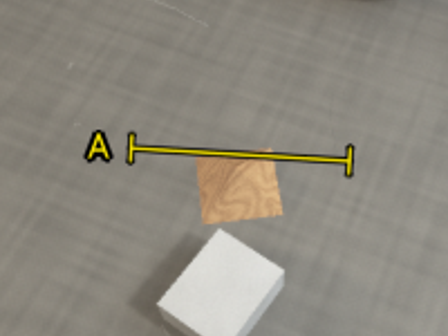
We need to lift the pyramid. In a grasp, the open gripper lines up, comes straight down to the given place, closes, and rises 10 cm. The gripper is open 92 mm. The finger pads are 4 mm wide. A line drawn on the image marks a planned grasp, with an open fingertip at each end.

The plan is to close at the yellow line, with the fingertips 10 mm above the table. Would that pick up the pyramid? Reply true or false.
false
